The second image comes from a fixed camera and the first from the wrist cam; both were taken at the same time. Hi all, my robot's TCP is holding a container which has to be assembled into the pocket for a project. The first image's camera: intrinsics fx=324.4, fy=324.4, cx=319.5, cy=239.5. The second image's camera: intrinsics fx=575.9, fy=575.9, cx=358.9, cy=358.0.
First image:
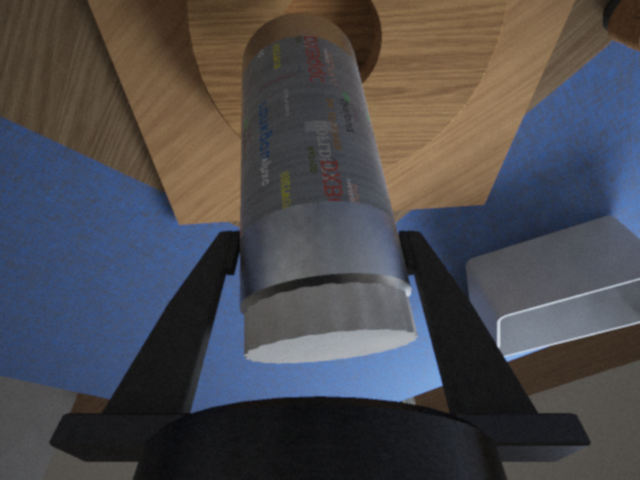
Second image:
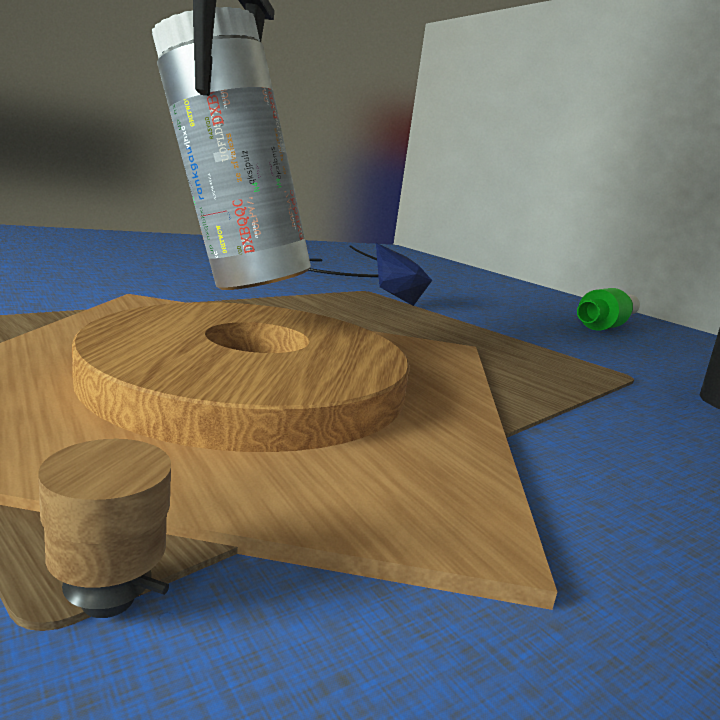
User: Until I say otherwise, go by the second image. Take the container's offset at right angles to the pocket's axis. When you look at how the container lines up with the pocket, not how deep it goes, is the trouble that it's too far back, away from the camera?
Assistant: Yes
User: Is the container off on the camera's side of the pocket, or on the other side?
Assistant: the other side
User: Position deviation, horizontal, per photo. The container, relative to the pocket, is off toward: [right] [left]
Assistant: Right
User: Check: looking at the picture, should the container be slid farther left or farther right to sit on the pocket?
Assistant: Farther left
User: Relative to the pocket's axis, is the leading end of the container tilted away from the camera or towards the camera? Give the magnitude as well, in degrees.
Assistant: 4 deg towards
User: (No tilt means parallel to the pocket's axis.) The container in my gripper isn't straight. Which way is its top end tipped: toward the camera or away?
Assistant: Away from the camera.
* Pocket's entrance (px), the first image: [330, 45]
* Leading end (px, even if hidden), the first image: [299, 70]
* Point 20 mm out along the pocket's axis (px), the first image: [335, 56]
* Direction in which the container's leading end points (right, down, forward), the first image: [-0.10, -0.88, 0.46]
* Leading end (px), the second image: [264, 279]
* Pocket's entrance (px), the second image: [258, 336]
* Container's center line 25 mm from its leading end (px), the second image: [254, 235]
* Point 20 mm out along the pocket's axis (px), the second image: [260, 301]
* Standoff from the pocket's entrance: 29.0 mm
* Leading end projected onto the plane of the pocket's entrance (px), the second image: [260, 327]
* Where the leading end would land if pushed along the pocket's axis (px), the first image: [296, 53]
